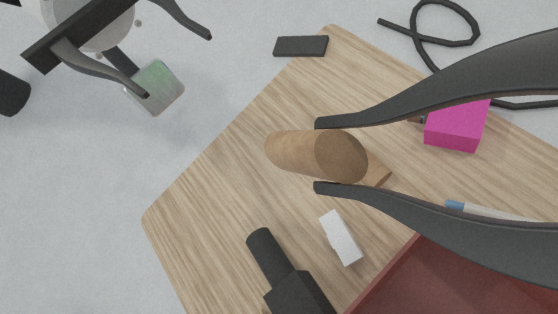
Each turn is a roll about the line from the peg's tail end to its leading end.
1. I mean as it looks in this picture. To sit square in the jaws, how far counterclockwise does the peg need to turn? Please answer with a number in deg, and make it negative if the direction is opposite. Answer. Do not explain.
+27
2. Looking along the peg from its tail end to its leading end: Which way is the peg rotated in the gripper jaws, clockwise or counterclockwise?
clockwise
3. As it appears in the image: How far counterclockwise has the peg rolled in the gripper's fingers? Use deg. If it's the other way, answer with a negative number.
-27
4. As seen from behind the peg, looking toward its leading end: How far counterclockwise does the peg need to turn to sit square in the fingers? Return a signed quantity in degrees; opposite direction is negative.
+27
